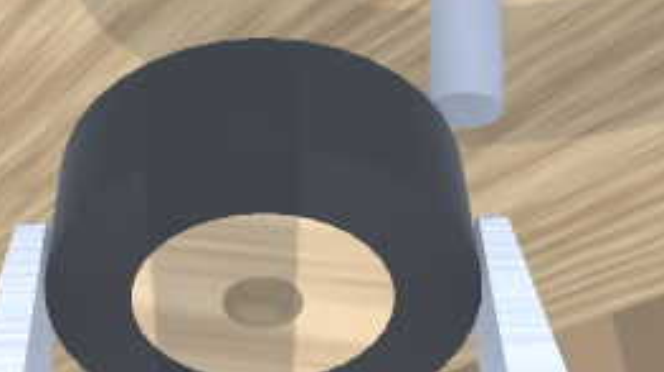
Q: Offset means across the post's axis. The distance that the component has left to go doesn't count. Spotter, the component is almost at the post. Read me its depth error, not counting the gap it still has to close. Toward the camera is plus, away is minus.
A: -4.8 mm

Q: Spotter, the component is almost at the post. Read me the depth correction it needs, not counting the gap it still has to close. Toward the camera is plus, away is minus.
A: +4.8 mm

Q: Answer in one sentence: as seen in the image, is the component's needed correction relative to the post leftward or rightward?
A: Its needed correction is rightward.

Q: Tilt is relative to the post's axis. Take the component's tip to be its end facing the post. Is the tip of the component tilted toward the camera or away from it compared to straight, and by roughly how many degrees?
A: Away from the camera, 18.5°

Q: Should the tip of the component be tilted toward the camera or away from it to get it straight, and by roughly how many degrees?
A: Toward the camera, 18.5°

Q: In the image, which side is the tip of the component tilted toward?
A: Left
